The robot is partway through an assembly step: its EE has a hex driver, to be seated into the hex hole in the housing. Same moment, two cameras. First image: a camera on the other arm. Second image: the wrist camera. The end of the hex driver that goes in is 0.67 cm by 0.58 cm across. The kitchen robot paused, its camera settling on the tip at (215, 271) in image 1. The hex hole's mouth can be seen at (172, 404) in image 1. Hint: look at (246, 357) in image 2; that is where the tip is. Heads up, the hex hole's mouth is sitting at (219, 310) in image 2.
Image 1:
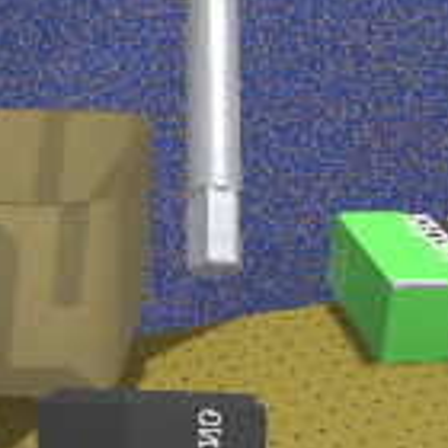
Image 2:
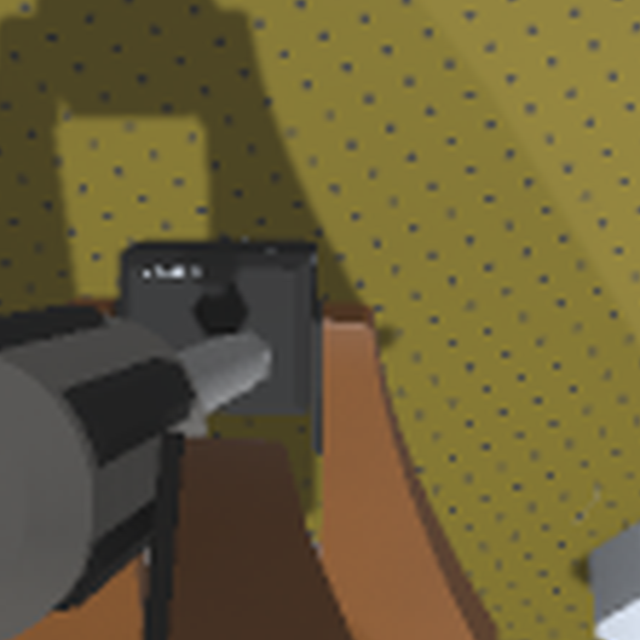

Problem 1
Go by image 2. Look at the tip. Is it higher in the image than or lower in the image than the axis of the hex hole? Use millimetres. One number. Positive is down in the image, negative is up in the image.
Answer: 4.2

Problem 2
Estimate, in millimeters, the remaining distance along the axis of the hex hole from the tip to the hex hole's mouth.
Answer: 15.9 mm

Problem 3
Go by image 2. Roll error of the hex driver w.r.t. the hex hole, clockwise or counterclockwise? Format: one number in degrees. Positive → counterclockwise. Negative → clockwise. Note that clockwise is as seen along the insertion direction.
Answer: 20

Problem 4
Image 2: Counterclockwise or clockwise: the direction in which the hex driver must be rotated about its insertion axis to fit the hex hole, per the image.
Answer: clockwise

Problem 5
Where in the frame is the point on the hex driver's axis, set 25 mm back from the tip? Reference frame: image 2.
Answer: (214, 372)

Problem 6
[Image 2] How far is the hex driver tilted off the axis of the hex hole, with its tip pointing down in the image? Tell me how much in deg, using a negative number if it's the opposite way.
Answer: 3

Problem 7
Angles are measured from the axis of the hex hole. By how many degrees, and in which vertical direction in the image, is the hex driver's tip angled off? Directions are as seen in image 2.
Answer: 3° down

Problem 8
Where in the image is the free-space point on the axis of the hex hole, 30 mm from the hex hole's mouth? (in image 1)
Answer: (186, 172)

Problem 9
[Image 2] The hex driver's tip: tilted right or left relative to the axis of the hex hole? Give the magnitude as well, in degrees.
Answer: 4° right

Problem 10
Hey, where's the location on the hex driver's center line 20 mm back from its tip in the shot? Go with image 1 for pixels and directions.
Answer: (212, 123)

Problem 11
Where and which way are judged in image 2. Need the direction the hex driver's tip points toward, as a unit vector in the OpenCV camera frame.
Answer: [0.13, -0.26, 0.96]

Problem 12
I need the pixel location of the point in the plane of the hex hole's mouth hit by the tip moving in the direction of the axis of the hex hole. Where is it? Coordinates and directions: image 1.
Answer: (207, 401)

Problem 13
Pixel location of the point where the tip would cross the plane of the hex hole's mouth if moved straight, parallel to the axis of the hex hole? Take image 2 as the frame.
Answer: (254, 342)

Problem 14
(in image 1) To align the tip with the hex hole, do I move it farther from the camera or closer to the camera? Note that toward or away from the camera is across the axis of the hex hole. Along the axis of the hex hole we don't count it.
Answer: farther

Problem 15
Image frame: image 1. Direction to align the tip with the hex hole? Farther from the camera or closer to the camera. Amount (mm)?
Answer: 4.5 mm farther
